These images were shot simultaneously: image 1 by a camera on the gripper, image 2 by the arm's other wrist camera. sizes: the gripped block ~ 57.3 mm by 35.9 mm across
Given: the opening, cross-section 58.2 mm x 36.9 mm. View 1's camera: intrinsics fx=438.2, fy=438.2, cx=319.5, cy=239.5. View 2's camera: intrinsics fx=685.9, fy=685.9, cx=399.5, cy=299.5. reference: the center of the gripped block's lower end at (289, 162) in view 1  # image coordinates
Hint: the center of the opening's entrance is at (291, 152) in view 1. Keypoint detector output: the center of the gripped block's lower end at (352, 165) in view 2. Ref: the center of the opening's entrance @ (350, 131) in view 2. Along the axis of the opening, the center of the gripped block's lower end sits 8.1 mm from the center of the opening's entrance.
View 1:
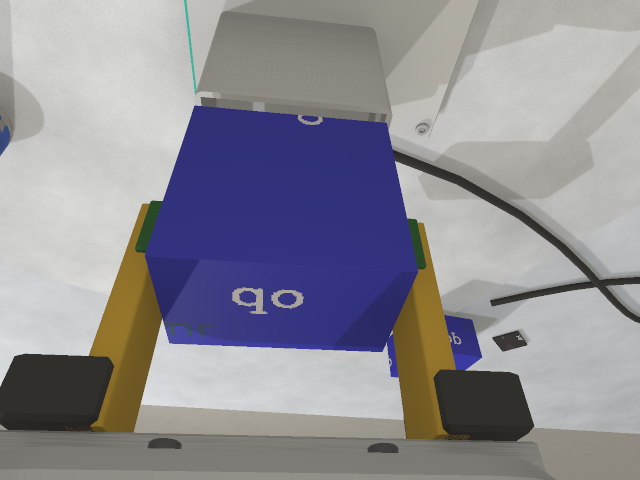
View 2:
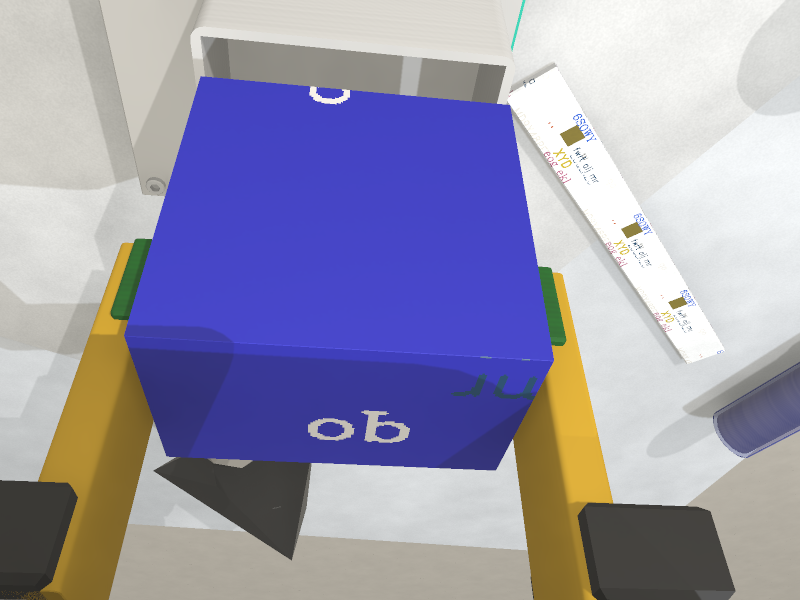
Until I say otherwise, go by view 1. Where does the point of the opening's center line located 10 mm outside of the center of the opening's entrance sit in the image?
(290, 171)

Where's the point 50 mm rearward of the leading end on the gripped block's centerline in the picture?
(282, 285)

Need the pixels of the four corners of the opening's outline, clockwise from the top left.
(200, 96), (386, 114), (364, 197), (209, 185)

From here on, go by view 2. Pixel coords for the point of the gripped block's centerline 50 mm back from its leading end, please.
(341, 372)

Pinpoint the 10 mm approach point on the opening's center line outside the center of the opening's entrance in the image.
(349, 161)

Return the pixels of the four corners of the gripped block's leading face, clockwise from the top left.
(200, 75), (510, 104), (472, 235), (219, 216)

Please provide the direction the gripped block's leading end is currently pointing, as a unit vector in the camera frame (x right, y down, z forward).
[-0.01, -0.79, 0.62]

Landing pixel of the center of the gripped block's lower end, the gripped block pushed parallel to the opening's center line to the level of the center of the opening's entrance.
(354, 140)

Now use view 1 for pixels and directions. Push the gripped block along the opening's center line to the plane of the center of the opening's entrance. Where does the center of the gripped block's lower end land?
(289, 146)

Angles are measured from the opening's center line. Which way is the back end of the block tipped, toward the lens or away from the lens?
Toward the lens

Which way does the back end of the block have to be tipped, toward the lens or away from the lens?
Away from the lens

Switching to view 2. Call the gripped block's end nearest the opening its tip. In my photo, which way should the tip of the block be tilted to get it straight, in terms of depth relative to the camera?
Away from the camera

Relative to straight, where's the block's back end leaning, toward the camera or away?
It's leaning away from the camera.

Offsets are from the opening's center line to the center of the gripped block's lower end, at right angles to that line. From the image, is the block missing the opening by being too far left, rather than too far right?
No
